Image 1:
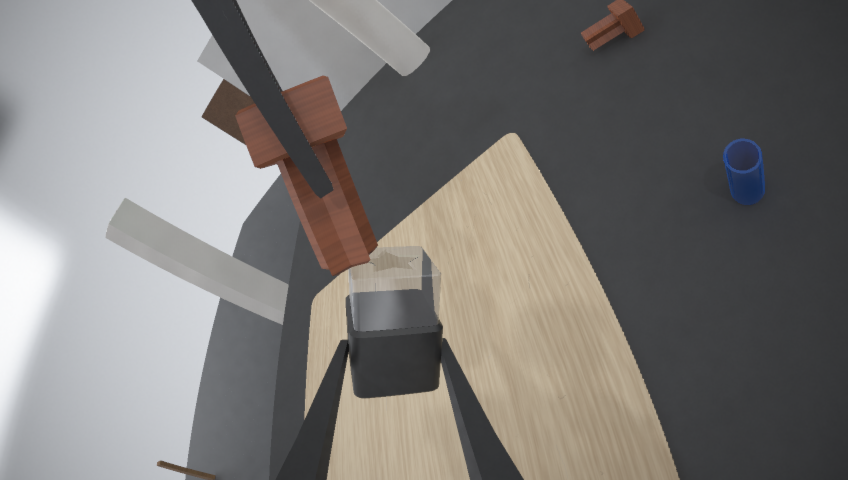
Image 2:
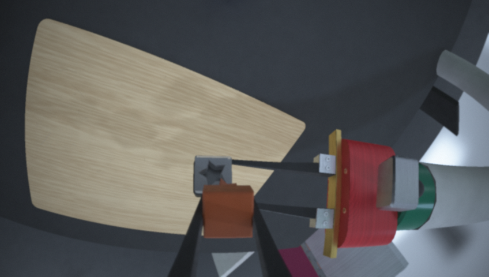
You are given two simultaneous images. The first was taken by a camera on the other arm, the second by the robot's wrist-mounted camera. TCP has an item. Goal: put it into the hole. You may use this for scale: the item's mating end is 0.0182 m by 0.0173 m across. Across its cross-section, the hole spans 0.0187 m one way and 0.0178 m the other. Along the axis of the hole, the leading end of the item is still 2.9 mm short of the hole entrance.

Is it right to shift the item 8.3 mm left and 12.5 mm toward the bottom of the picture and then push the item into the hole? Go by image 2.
No. That move goes the wrong way. Tilt the item's rear end 3° right and 21° toward the top of the picture, pivoting on its leading end. Move the item 8.3 mm left and 12.5 mm toward the top of the picture. Then guide it straight in.
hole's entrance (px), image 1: (390, 260)
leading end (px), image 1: (351, 262)
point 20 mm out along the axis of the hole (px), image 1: (391, 197)
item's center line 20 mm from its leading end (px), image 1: (324, 198)
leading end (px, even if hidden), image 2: (224, 190)
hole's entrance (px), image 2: (213, 173)
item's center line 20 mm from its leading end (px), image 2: (225, 198)
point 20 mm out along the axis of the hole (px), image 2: (214, 167)
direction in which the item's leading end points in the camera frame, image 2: [-0.11, -0.02, 0.99]
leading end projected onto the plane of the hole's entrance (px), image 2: (224, 190)
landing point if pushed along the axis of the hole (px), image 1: (351, 271)
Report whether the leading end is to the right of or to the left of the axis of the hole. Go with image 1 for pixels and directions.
left
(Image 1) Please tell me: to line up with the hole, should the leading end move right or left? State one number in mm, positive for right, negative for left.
11.9
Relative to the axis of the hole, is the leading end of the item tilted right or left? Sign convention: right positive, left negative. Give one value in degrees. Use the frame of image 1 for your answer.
21
